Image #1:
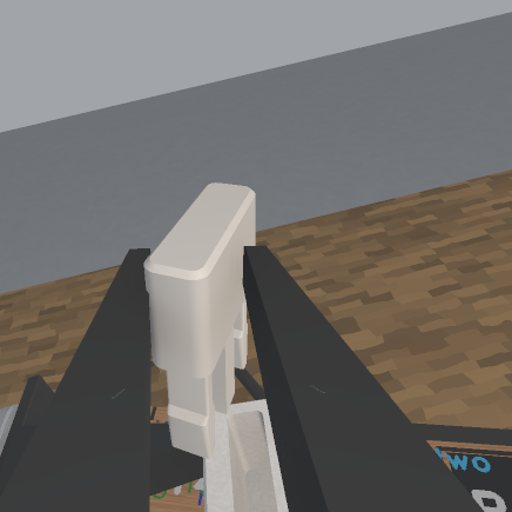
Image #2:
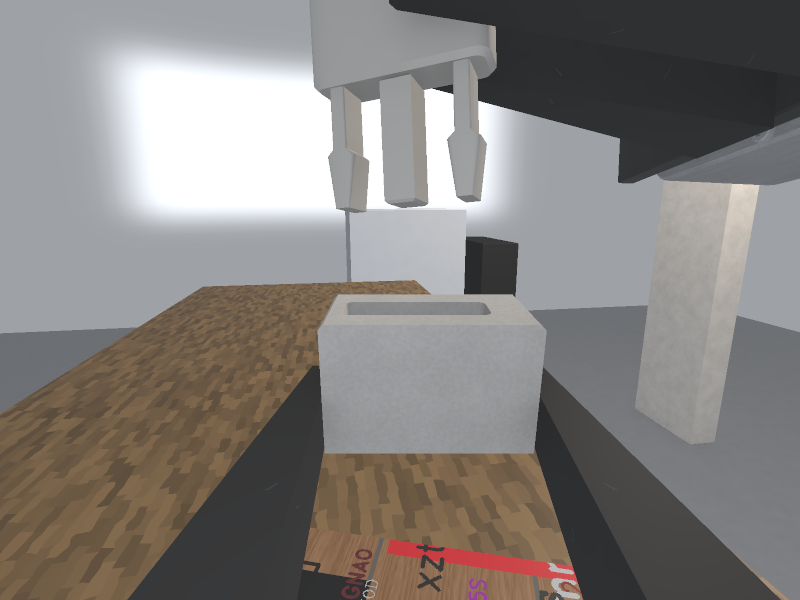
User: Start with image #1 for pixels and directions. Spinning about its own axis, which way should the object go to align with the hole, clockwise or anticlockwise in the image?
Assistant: It should go anticlockwise.

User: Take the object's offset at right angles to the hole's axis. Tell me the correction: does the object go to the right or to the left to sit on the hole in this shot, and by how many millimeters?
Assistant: To the right, 3.1 millimeters

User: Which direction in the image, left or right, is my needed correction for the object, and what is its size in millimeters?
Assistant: Right, 3.1 mm

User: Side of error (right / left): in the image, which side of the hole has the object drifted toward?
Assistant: Left

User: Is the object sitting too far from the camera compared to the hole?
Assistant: Yes

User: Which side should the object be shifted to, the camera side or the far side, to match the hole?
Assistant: The camera side, 2.8 mm.

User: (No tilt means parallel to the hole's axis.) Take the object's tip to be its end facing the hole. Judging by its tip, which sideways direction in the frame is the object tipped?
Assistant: Left

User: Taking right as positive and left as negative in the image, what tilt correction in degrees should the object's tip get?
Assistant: 12°

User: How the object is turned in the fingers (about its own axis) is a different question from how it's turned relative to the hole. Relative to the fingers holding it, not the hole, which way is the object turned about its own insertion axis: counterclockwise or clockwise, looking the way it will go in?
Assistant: Clockwise
